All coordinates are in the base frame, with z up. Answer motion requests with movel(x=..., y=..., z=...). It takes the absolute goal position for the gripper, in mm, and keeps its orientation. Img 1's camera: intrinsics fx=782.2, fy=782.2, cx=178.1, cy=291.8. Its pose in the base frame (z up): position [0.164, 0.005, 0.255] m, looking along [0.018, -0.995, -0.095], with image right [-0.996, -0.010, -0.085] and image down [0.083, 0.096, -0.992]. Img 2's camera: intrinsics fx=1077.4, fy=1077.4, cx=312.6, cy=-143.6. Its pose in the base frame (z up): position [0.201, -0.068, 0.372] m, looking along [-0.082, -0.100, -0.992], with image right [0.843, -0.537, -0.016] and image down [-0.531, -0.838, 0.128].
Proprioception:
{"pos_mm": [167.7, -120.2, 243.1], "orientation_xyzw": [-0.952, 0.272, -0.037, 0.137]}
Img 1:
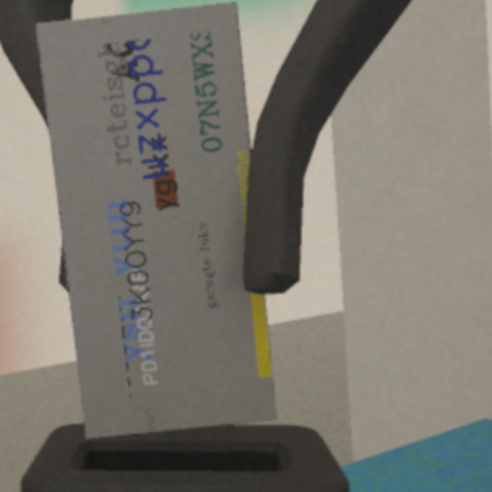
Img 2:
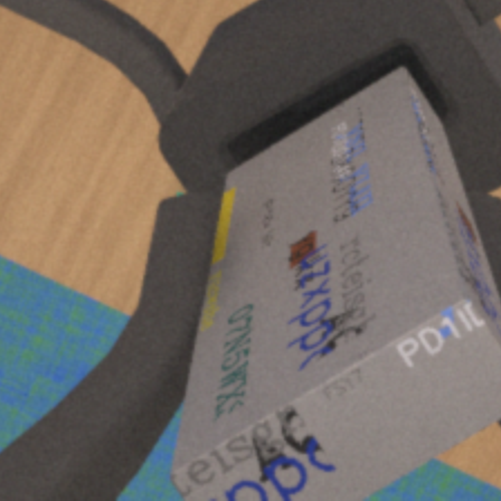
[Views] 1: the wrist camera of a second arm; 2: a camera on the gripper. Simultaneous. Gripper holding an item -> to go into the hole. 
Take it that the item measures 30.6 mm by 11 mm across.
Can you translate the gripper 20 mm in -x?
movel(x=147.7, y=-120.2, z=243.1)
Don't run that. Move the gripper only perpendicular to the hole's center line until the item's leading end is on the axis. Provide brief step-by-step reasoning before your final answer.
Now at [167.7, -120.2, 243.1]
Move by [0.0, 0.3, 0.0]
x: 167.7 + 0.0 = 167.7
y: -120.2 + 0.3 = -119.9
z: 243.1 + 0.0 = 243.1
Answer: movel(x=167.7, y=-119.9, z=243.1)
